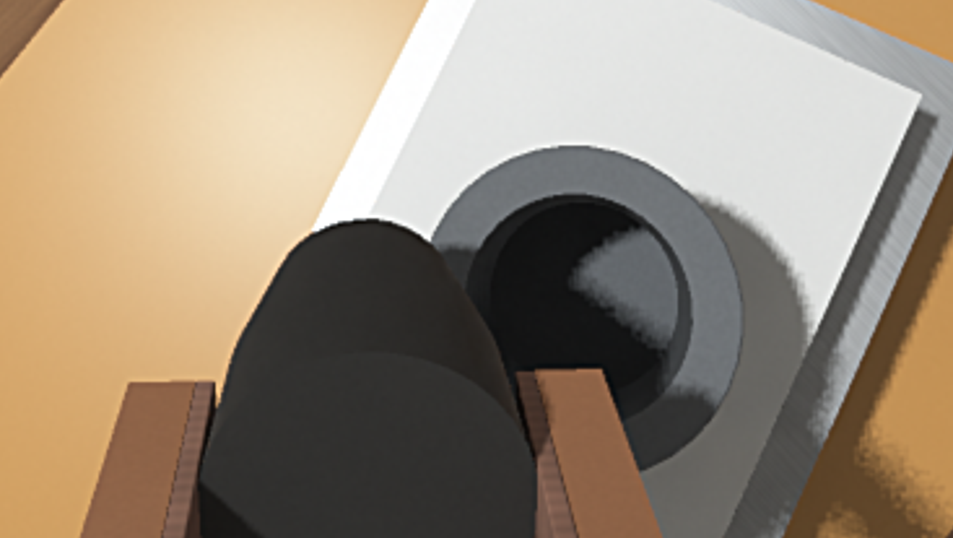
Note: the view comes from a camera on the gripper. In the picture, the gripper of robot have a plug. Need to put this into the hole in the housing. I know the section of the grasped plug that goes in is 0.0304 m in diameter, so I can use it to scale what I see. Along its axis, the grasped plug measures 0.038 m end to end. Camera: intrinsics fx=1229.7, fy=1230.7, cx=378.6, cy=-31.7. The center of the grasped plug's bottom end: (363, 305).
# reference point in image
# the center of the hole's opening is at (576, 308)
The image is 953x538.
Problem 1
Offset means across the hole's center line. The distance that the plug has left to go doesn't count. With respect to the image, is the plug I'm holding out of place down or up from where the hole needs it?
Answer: up

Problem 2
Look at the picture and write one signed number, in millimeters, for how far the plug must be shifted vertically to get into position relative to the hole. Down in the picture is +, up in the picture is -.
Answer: +1.2 mm

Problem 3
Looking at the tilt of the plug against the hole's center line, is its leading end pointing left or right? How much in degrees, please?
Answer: 11 degrees left

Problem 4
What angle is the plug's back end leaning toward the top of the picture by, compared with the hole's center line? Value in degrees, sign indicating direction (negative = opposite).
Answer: -26

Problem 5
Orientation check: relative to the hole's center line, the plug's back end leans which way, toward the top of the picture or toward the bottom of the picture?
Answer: down

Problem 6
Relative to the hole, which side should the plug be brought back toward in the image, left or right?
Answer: Right

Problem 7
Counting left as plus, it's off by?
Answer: 25.5 mm
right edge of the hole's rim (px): (692, 309)
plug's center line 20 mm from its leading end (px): (366, 396)
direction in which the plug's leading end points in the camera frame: [-0.02, -0.23, 0.97]
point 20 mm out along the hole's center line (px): (571, 317)

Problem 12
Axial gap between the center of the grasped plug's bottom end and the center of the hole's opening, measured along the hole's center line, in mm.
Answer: Hard to tell from nearly end-on: about 8 to 26 mm. A look from the side would help.
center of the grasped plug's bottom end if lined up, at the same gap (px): (571, 317)
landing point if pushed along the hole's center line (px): (391, 298)
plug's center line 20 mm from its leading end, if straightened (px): (328, 314)
